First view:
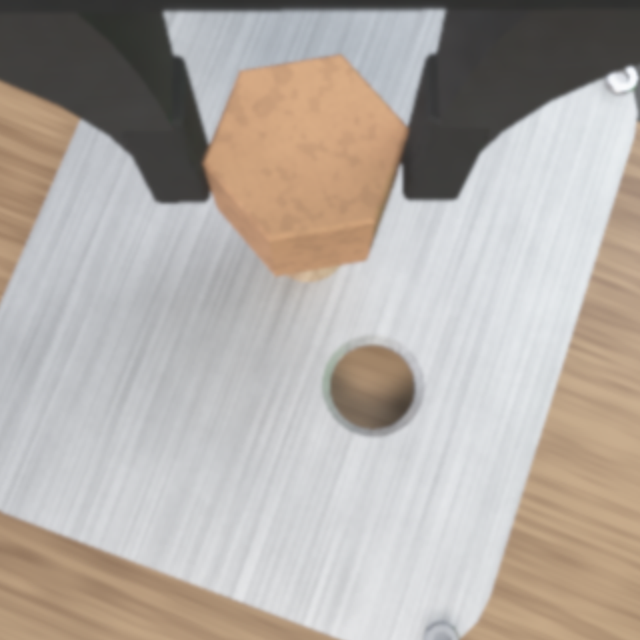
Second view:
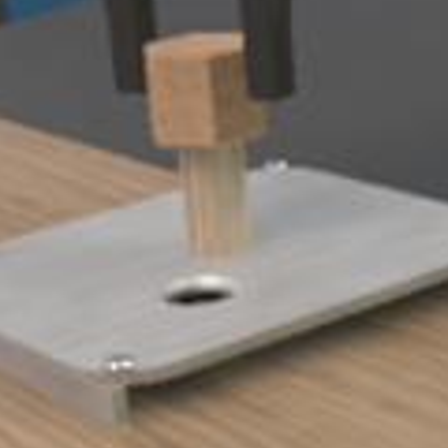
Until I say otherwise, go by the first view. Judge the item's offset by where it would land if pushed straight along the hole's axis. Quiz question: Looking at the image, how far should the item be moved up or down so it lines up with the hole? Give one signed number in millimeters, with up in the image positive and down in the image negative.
-25.4 mm

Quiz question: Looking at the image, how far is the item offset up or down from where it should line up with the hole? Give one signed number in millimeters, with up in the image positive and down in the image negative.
+25.4 mm

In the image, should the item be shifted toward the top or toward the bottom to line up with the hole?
Toward the bottom

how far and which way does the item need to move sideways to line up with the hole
11.2 mm right
